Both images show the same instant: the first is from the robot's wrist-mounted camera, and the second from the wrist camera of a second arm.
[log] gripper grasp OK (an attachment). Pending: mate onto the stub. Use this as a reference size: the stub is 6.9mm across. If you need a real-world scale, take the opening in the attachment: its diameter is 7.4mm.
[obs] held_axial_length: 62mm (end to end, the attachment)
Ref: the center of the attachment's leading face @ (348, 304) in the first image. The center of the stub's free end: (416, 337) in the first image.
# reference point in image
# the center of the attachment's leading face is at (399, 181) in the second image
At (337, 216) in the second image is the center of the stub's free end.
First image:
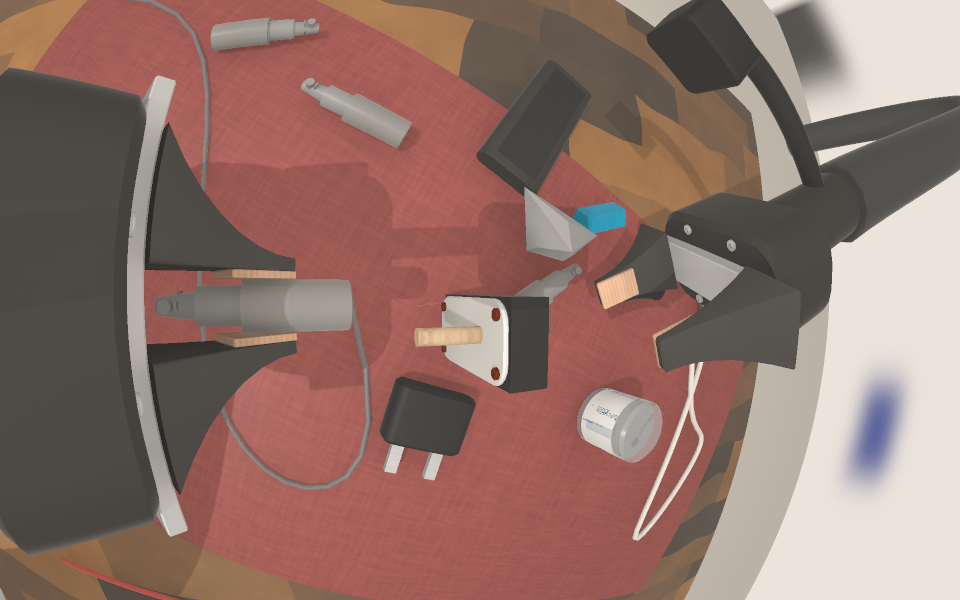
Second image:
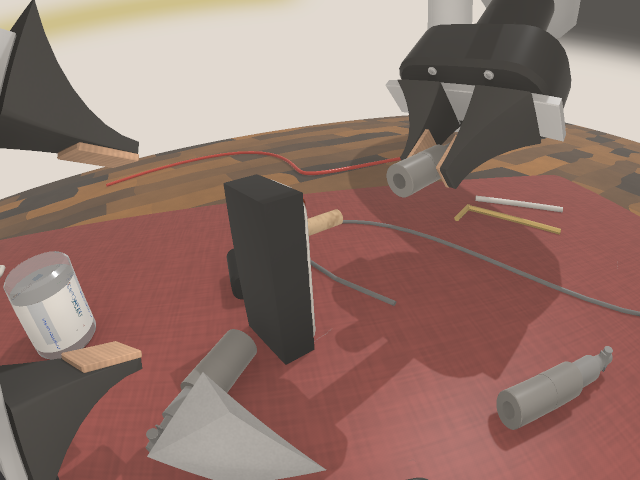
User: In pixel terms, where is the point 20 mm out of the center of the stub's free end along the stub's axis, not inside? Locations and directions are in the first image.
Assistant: (362, 339)
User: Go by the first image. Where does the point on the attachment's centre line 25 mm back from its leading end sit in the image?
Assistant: (270, 305)
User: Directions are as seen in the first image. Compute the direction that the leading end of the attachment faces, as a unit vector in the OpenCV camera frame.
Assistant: [0.85, 0.00, 0.52]
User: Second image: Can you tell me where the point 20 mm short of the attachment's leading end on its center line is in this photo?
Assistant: (425, 167)
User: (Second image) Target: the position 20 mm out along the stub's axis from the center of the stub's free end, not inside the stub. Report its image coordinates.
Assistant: (370, 205)
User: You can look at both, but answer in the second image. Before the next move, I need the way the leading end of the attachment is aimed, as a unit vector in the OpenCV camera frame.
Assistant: [-0.78, 0.43, -0.46]
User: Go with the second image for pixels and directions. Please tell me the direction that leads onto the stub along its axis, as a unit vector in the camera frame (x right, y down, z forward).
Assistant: [-0.80, 0.31, -0.52]
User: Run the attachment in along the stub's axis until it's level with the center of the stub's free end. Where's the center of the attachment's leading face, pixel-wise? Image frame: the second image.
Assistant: (357, 194)
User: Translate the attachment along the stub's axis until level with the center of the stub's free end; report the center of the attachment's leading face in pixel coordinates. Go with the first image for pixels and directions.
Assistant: (425, 304)
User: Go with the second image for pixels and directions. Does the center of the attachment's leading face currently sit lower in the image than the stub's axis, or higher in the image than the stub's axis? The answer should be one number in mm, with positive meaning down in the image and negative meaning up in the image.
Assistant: -6
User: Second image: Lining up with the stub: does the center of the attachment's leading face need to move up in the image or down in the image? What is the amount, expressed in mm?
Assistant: 6 mm down
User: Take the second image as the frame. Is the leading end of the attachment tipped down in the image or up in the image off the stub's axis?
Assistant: Down
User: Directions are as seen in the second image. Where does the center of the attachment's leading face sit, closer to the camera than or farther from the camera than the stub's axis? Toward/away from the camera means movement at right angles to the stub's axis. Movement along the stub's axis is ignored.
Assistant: Closer
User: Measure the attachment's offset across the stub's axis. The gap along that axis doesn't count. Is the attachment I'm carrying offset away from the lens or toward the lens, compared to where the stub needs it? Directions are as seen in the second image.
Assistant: It's offset toward the lens.
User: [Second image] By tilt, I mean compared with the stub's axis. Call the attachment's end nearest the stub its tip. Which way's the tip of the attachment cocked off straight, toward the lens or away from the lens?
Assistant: Away
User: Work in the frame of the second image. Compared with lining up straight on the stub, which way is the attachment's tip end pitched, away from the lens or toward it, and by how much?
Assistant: Away from the lens, 3°
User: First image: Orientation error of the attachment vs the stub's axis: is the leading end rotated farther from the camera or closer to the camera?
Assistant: Farther
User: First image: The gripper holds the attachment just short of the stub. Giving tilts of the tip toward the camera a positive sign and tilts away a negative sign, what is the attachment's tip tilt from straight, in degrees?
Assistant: -8°
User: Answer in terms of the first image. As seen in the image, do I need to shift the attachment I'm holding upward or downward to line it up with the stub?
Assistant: downward
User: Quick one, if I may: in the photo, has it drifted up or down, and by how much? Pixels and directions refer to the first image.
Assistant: Up, 11 mm
